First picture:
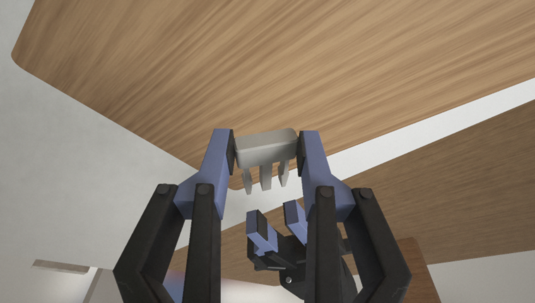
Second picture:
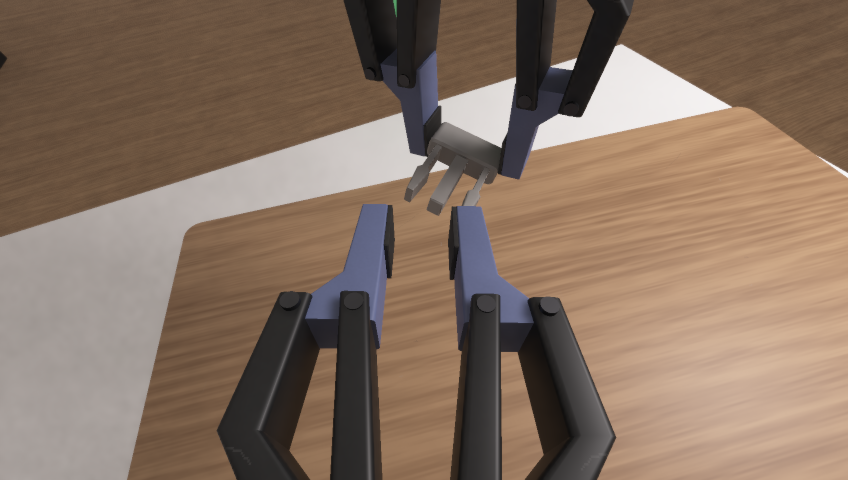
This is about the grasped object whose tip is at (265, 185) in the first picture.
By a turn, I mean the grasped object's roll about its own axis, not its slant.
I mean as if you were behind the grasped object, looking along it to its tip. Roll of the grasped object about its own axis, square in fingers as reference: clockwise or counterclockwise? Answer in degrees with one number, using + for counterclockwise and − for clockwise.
16
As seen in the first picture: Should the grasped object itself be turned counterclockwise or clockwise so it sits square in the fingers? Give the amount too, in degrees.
clockwise, 16 degrees
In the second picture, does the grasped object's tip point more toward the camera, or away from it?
toward
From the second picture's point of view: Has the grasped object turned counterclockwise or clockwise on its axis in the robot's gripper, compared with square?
clockwise
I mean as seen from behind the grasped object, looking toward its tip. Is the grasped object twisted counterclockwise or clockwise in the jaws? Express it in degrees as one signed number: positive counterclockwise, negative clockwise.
16
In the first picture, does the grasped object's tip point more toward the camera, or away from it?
away
